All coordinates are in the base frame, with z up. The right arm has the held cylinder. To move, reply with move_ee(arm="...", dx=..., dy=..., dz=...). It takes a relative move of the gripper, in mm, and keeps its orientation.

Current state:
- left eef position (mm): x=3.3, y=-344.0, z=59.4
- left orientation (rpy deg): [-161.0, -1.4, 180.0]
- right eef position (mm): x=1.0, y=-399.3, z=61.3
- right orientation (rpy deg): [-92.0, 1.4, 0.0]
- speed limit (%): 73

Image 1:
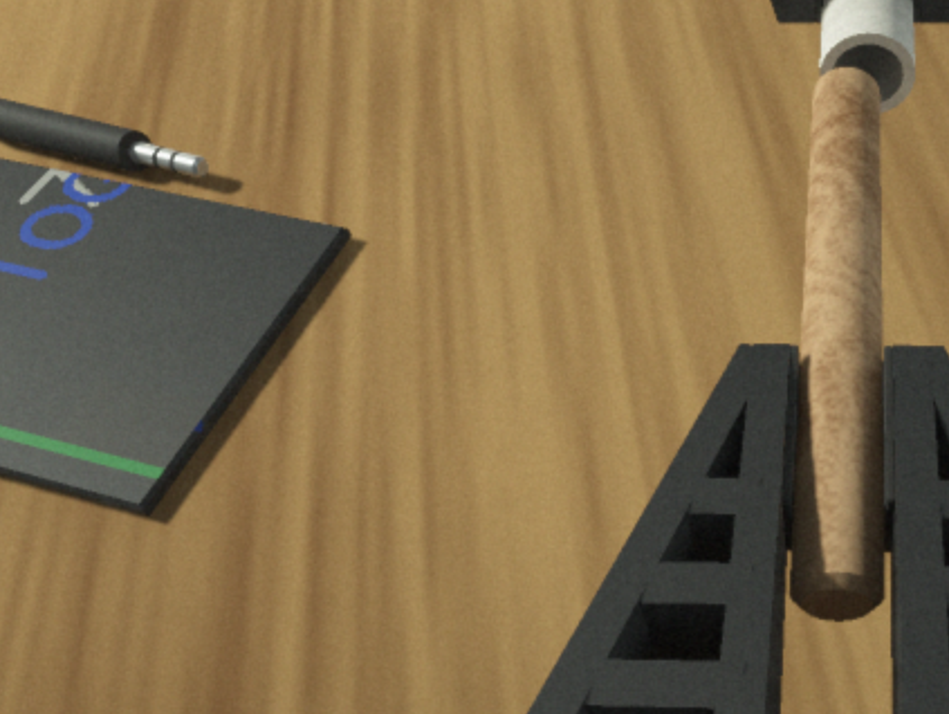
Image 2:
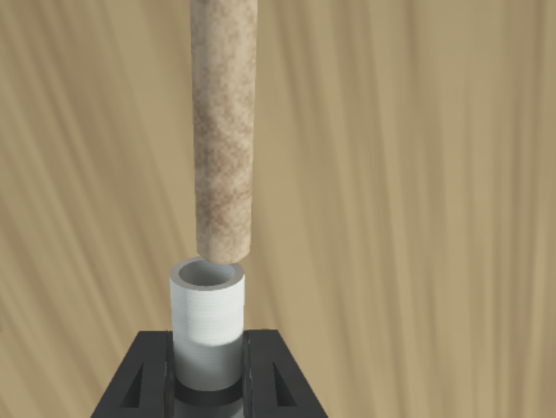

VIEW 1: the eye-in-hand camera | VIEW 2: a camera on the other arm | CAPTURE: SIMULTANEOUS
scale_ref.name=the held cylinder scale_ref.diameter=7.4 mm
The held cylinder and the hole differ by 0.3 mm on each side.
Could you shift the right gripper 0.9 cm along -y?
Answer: move_ee(arm="right", dx=0.0, dy=-9.0, dz=0.0)
